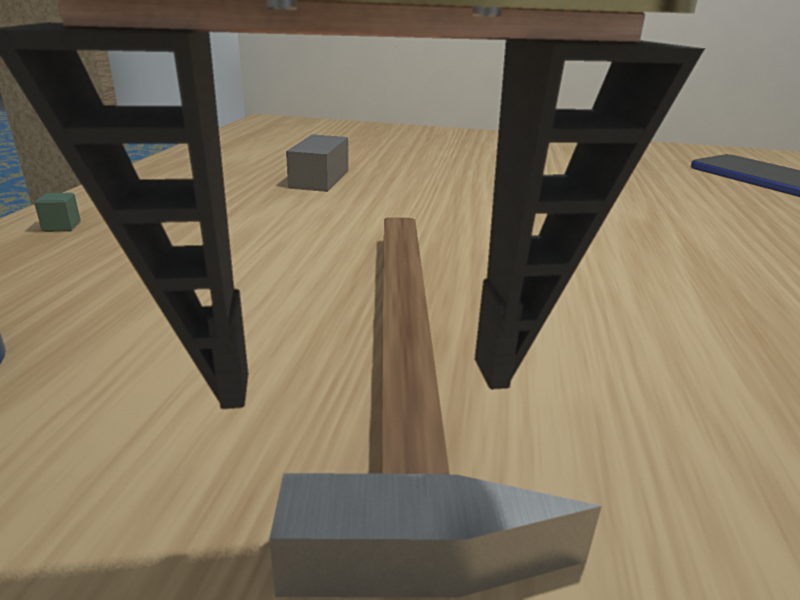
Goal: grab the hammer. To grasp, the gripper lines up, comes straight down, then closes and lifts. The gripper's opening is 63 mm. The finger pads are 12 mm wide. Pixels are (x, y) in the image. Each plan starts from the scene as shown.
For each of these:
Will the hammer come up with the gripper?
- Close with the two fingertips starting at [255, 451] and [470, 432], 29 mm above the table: No.
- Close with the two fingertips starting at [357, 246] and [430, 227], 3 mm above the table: No.
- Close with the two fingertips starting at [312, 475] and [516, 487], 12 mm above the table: Yes.
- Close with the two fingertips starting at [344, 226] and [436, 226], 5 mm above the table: No.
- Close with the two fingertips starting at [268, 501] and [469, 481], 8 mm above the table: Yes.
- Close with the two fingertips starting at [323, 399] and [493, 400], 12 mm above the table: Yes.
